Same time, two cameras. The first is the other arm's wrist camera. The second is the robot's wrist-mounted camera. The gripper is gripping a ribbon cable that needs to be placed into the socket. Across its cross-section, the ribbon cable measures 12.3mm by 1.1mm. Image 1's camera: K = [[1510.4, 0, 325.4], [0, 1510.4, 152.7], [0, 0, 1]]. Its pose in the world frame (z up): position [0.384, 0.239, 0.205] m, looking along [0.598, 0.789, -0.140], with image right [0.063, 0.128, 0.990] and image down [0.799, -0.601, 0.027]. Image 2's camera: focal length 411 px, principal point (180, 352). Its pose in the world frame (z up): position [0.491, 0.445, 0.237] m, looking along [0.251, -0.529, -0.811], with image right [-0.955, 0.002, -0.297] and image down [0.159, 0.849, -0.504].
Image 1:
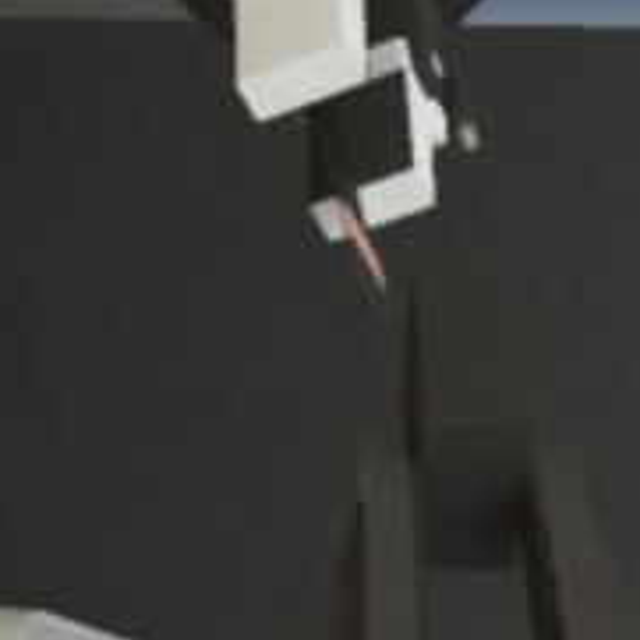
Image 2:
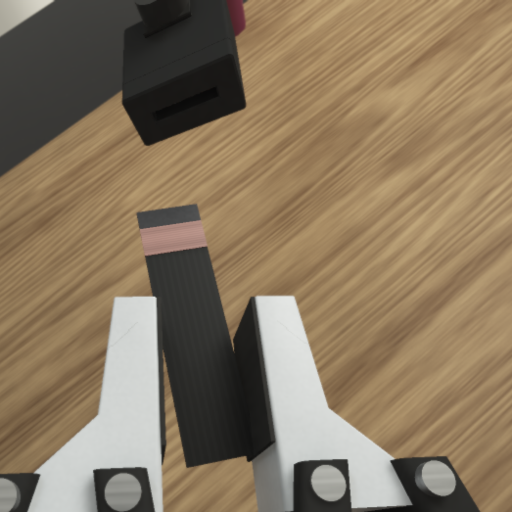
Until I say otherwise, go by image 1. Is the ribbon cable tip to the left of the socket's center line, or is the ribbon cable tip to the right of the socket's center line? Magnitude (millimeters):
Left, 9.3 mm
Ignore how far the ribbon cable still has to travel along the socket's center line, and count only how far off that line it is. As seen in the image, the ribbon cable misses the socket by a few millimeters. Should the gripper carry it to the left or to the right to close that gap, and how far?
To the right, 9.3 mm
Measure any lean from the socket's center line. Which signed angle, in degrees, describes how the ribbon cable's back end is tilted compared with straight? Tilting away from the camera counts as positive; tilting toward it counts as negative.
-7°
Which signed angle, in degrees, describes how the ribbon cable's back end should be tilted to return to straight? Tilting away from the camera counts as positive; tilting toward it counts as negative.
+7°
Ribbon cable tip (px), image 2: (166, 209)
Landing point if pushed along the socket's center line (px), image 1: (375, 382)
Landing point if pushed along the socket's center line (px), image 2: (164, 154)
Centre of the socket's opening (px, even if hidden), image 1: (453, 333)
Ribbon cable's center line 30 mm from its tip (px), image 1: (331, 130)
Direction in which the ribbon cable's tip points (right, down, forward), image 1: [0.17, 0.67, -0.72]
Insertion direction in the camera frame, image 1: [0.00, 0.60, -0.80]
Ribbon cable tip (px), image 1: (372, 290)
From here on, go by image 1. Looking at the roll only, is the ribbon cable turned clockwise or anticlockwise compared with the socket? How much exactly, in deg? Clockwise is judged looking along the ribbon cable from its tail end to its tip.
Clockwise, 23°
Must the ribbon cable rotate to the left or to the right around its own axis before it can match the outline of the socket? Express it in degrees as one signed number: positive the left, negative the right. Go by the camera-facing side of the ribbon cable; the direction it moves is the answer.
-23
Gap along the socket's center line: 15.9 mm
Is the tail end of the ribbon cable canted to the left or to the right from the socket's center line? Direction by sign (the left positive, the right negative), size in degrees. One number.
9
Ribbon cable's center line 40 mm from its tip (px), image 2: (210, 402)
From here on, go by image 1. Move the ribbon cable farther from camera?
No
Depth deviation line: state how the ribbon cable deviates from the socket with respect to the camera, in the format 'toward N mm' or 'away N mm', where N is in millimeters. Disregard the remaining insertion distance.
away 7.1 mm
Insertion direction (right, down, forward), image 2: [-0.04, -0.91, 0.42]
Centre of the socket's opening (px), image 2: (184, 105)
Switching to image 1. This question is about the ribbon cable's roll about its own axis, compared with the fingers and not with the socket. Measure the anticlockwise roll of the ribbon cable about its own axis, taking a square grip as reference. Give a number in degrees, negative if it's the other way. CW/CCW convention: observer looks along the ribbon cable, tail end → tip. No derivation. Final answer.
2
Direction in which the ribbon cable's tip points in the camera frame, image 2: [-0.20, -0.93, 0.30]
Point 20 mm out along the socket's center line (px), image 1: (442, 220)
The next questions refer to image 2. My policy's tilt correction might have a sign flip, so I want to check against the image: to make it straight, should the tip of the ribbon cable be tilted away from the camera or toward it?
The tip should be tilted away from the camera.
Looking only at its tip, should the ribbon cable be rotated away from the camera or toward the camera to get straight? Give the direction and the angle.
Away from the camera, 7°
